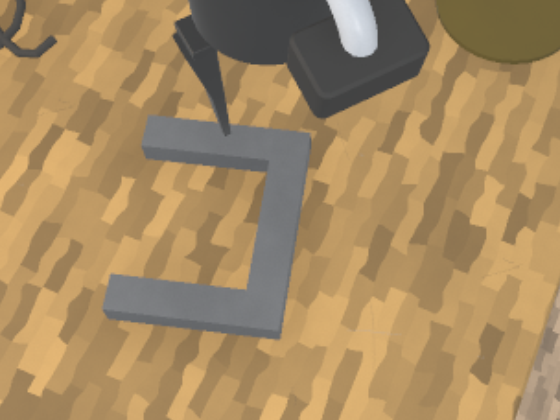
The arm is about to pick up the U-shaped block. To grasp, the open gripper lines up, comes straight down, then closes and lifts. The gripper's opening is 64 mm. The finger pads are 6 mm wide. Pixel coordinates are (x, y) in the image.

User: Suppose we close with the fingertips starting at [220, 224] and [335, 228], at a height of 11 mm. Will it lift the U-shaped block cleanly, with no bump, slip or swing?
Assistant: Yes
